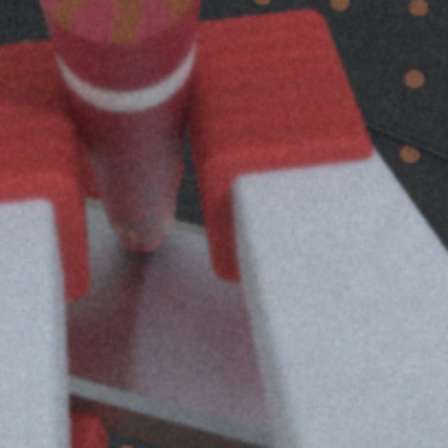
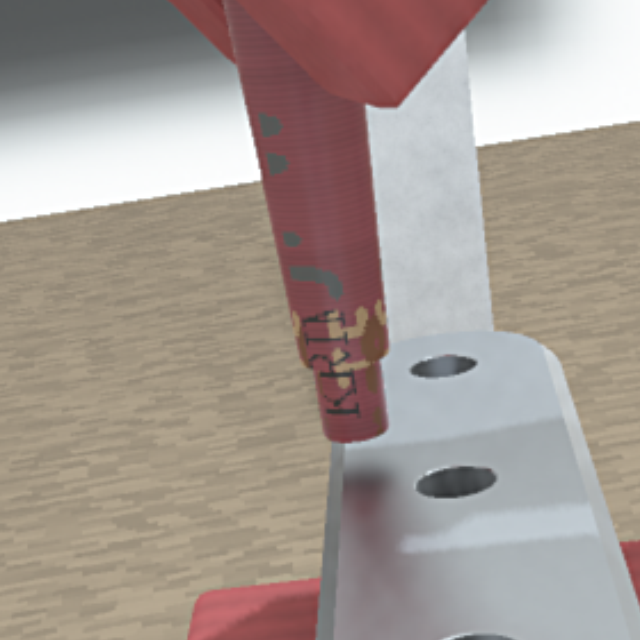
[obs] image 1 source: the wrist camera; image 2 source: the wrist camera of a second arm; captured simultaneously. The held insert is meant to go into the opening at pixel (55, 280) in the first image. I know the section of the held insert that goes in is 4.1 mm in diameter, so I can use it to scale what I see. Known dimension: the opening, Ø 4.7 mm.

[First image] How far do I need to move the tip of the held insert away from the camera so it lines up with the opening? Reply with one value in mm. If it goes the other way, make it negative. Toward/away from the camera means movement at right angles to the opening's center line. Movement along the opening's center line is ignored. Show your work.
The first image: tip at [142, 228], opening at [55, 280]
The second image: tip at [356, 430], opening at [455, 481]
Let g be the gap along the axis, d the offset away from the first image's camera, and s the offset to the right in the first image
s ≈ 7.8 mm
In the first image it looks 1.5 mm out along the axis: 0.27 g + 0.96 d - 0.11 s = 1.5
In the second image it looks 3.7 mm out along the axis: 0.92 g - 0.19 d + 0.34 s = 3.7
Solving: g = 1.6 mm, d = 2.0 mm
So: -2.0
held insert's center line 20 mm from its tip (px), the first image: [134, 142]
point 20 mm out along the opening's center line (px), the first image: [29, 206]
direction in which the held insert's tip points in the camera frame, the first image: [0.04, 0.40, 0.92]
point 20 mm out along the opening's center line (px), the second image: [413, 128]
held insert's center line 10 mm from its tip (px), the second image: [331, 269]
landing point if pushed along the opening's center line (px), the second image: [360, 455]
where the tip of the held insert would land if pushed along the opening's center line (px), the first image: [143, 233]
